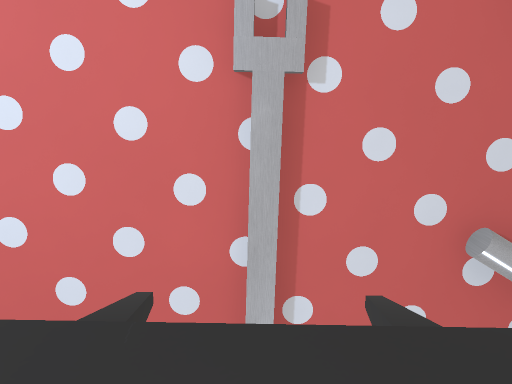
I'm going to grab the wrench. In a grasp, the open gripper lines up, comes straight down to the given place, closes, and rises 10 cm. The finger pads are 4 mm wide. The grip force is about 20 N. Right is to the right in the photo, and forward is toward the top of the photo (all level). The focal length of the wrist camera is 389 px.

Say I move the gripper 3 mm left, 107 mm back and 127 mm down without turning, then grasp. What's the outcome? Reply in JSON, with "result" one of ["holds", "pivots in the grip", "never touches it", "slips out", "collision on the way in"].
{"result": "never touches it"}
